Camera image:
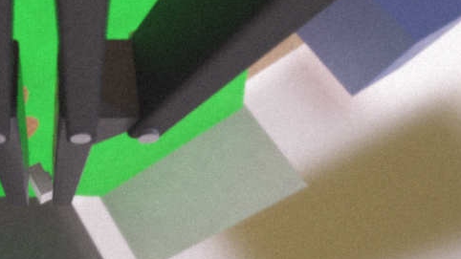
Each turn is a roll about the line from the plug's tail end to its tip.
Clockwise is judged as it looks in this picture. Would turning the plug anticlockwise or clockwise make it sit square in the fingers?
Clockwise

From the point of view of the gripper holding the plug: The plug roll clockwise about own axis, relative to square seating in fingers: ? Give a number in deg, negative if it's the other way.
-28

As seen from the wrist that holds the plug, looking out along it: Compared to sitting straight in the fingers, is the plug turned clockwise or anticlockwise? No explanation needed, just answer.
Anticlockwise
